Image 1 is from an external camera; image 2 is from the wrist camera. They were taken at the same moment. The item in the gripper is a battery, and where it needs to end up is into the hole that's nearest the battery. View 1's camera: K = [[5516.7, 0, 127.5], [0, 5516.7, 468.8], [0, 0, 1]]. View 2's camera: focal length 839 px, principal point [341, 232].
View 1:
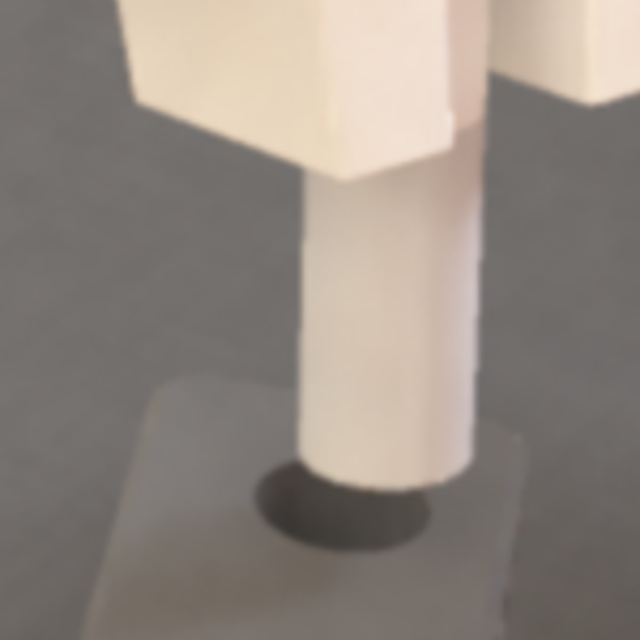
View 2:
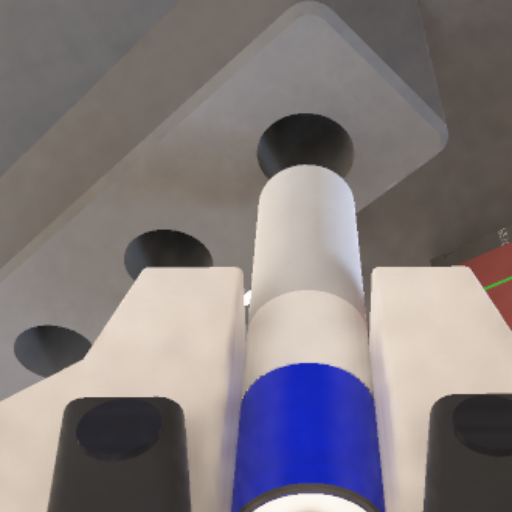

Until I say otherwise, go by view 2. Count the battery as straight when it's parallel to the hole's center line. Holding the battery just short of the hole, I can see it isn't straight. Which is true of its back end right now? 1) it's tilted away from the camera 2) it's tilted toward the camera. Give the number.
2
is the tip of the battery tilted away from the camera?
yes
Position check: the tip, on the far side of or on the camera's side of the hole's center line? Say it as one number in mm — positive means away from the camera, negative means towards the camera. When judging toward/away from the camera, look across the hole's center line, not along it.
3.1
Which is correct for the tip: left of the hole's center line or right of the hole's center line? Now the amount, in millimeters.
0.1 mm right
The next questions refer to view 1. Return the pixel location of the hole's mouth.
[342, 504]
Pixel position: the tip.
[385, 456]
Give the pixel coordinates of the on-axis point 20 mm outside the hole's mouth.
[378, 223]
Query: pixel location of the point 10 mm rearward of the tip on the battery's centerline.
[389, 306]
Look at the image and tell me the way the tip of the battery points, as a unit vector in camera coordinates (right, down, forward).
[-0.01, 0.90, 0.44]
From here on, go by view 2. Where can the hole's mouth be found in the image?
[305, 154]
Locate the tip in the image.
[306, 205]
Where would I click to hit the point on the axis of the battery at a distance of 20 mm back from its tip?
[307, 317]
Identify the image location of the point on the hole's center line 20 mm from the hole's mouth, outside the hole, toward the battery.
[305, 275]
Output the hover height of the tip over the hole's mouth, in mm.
5.2
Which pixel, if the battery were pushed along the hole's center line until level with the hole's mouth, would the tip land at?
[306, 177]
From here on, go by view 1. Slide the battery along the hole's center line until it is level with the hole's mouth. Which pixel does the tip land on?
[375, 528]
